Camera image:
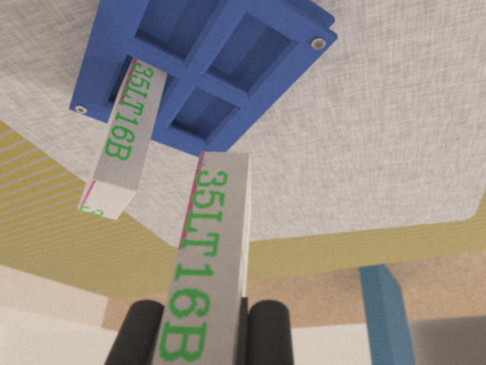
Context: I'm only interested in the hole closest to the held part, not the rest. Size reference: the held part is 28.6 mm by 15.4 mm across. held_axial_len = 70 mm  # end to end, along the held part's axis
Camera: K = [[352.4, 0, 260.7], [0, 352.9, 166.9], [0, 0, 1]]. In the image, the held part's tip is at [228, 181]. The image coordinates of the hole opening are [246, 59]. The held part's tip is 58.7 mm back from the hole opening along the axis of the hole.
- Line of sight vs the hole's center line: 39°
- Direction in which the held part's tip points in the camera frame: [0.04, -0.72, 0.69]
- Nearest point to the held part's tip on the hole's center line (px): [237, 176]
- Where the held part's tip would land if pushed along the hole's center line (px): [238, 66]
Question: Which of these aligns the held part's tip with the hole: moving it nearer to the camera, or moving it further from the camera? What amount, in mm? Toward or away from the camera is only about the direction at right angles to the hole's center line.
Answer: Nearer, 3.9 mm
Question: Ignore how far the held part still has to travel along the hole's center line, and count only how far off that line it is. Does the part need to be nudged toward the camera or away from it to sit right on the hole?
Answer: Toward it
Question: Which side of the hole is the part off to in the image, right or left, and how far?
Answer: Left, 3.2 mm
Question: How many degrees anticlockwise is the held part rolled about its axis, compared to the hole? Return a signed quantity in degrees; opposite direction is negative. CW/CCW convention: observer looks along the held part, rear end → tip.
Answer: 33
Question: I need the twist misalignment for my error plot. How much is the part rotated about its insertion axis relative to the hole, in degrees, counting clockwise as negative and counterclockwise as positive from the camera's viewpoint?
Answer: 33°
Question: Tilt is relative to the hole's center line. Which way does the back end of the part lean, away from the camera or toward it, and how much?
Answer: Toward the camera, 10 degrees.
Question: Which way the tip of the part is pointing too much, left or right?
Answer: It points too much to the right.
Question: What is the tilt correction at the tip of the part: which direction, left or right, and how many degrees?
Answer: Left, 2°
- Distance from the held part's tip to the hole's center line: 5.0 mm
